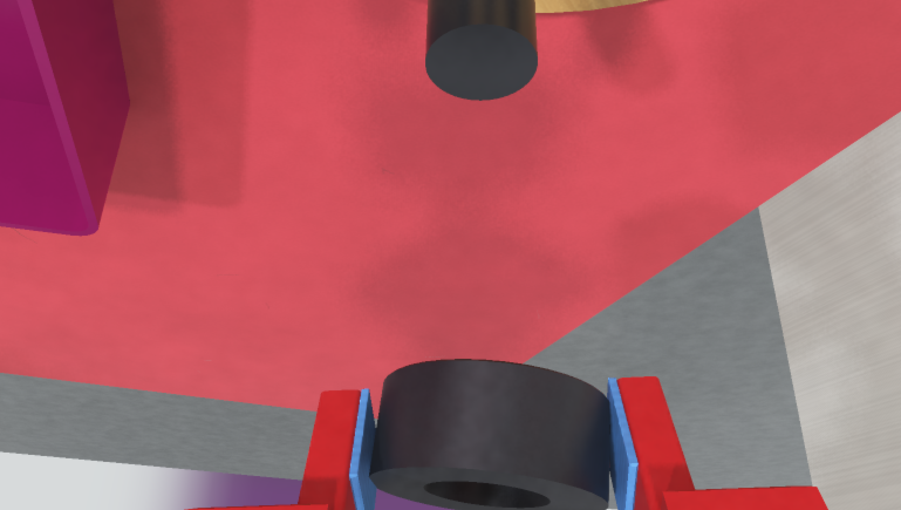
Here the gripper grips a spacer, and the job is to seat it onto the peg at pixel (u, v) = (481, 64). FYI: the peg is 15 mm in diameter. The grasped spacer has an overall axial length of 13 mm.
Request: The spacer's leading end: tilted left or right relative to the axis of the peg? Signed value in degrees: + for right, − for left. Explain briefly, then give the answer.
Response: Leading end at (495, 397)
10 mm back along its center line: (488, 473)
If it were straight, that would be at (495, 473)
The difference has a component of 7.4 px left
At about 7.83 px/mm, that's 7.4 / 7.83 = 0.9 mm
Its back end leans asin(0.9 / 10) = 5° that way, so its leading end points right
Answer: 5
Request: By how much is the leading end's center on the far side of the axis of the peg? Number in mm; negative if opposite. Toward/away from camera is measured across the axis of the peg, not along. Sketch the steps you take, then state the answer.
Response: Leading end at (495, 397), peg at (481, 64)
Gap along the axis ≈ 39.3 mm
Pushed straight on, it lands at (492, 153)
Its miss has a component of 88.5 px to the far side
Scale that way ≈ 4.28 px/mm
Offset = 88.5 / 4.28 = 20.7 mm
Answer: 20.7
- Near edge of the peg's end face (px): (480, 24)
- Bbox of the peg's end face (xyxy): [425, 24, 537, 100]
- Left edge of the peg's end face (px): (425, 66)
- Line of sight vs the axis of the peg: 49 degrees
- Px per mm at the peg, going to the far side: 5.1
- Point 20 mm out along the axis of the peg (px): (481, 192)
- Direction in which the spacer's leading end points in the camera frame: [0.12, -0.89, 0.45]
